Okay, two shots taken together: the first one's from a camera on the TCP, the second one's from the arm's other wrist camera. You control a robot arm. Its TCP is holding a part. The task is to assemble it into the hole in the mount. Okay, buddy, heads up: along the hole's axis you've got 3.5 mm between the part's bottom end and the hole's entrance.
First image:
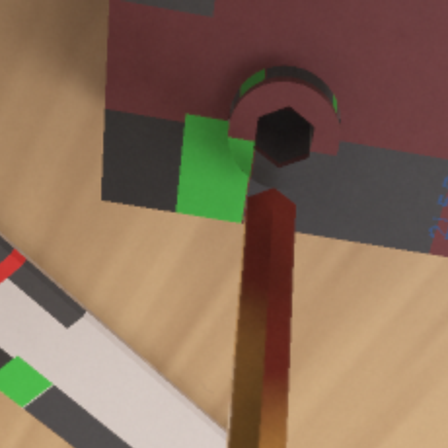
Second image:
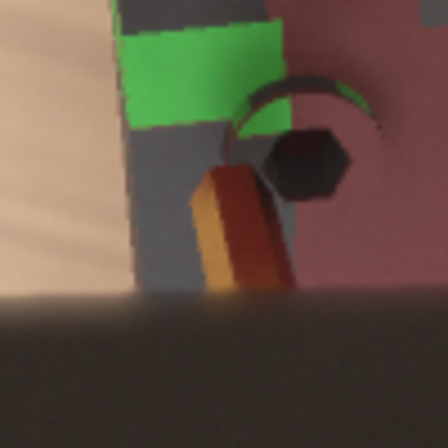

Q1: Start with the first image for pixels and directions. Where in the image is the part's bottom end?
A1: [270, 211]

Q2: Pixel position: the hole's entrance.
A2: [283, 137]

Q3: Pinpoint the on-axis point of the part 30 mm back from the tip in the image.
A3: [256, 437]

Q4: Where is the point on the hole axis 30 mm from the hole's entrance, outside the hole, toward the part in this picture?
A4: [272, 355]

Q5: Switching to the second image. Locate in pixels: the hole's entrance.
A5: [306, 165]

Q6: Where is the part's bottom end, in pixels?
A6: [231, 194]

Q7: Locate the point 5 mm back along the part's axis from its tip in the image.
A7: [240, 233]

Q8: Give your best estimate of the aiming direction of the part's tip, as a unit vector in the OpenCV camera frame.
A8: [-0.08, -0.43, 0.90]

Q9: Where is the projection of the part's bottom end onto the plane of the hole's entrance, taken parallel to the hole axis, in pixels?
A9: [225, 168]

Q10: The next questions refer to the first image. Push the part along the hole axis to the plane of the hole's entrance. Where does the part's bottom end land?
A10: [271, 189]

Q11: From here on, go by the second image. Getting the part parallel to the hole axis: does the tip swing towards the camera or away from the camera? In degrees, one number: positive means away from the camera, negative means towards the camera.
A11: 0

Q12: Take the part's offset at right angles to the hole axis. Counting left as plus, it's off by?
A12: 5 mm
